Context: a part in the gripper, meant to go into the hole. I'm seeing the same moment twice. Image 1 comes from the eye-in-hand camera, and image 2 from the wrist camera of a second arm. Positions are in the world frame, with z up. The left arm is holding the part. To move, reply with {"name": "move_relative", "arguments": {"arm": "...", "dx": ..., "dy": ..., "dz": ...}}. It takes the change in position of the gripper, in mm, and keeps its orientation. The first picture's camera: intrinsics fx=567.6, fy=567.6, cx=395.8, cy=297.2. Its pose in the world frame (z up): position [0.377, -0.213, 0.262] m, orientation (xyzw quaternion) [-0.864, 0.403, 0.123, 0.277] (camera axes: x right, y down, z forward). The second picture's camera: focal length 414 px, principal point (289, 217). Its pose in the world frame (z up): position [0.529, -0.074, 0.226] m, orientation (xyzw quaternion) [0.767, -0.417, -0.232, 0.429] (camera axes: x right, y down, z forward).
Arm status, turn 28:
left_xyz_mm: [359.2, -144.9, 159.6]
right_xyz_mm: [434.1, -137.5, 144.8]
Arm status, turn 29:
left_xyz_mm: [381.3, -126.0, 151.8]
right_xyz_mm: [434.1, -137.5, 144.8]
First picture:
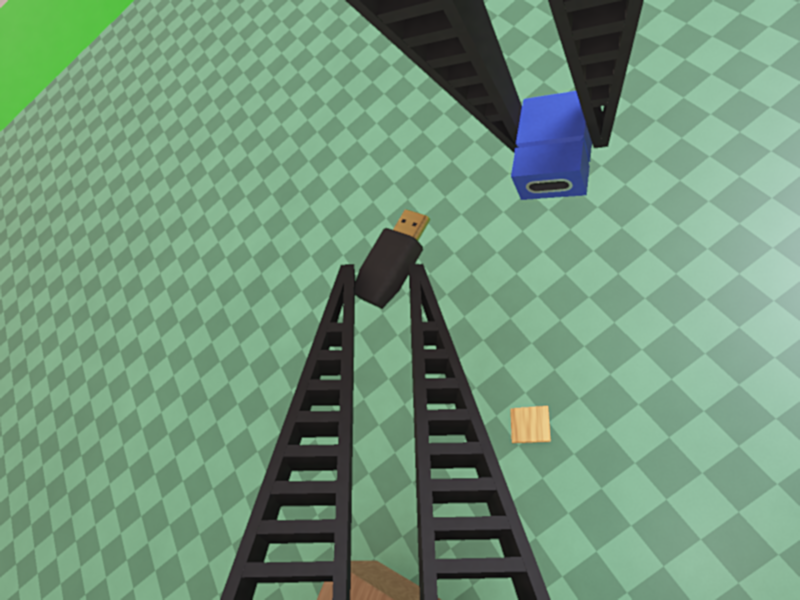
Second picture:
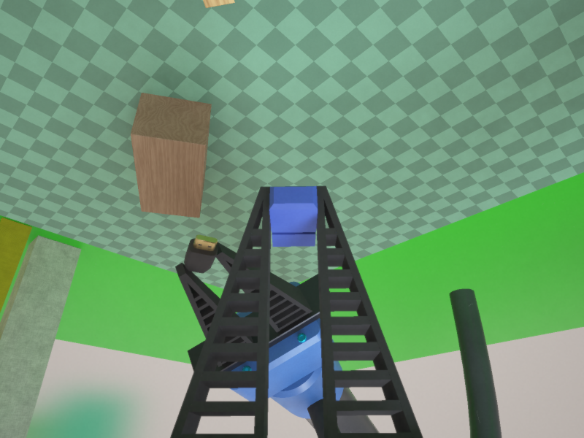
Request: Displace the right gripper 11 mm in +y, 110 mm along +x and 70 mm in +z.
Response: {"name": "move_relative", "arguments": {"arm": "right", "dx": 110.0, "dy": 11.0, "dz": 70.0}}

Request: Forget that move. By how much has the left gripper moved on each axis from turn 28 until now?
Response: [22.1, 18.9, -7.8]

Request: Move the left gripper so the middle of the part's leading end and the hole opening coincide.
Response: {"name": "move_relative", "arguments": {"arm": "left", "dx": 21.7, "dy": -24.7, "dz": 1.3}}
